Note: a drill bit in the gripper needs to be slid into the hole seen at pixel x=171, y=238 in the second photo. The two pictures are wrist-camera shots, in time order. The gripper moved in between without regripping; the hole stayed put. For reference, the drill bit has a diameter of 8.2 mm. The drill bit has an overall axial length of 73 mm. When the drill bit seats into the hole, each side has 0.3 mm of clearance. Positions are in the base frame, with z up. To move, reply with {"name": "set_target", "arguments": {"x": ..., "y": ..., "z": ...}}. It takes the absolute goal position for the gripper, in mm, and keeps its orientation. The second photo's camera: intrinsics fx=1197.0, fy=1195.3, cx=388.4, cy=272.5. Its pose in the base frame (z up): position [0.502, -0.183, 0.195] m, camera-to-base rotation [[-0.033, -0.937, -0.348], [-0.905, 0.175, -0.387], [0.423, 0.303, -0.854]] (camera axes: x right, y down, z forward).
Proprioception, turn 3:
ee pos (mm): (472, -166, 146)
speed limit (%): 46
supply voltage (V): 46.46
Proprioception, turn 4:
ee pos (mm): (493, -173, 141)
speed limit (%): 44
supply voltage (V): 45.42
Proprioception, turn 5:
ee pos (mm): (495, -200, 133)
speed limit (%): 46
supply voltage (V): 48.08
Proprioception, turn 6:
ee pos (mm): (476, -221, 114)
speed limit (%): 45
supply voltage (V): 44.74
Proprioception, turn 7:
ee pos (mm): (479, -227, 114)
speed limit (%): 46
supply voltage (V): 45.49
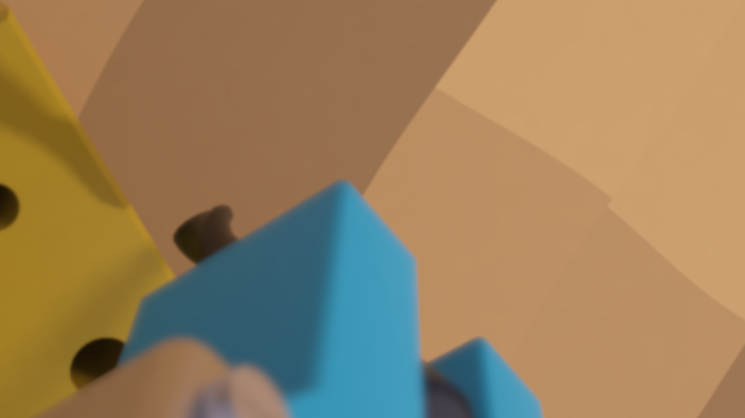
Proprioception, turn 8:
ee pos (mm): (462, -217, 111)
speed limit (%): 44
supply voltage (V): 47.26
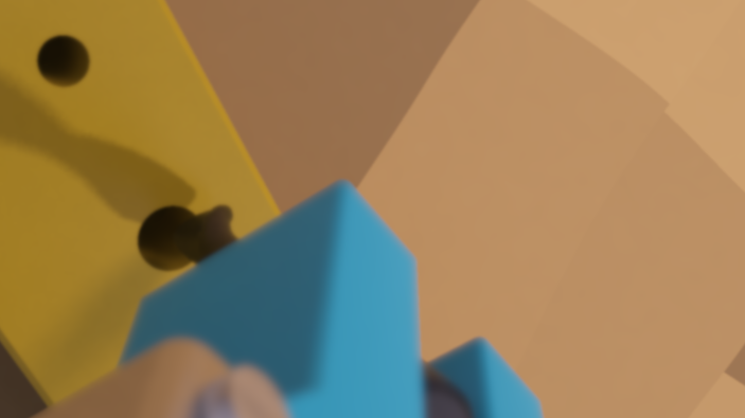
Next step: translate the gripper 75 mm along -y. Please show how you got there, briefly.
Now at (462, -217, 111)
Move by (0, -75, 0)
x: 462 + 0 = 462
y: -217 - 75 = -292
z: 111 + 0 = 111
So: {"name": "set_target", "arguments": {"x": 462, "y": -292, "z": 111}}

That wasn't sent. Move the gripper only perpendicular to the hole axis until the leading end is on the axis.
{"name": "set_target", "arguments": {"x": 460, "y": -214, "z": 111}}

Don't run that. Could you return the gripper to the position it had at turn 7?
{"name": "set_target", "arguments": {"x": 479, "y": -227, "z": 114}}
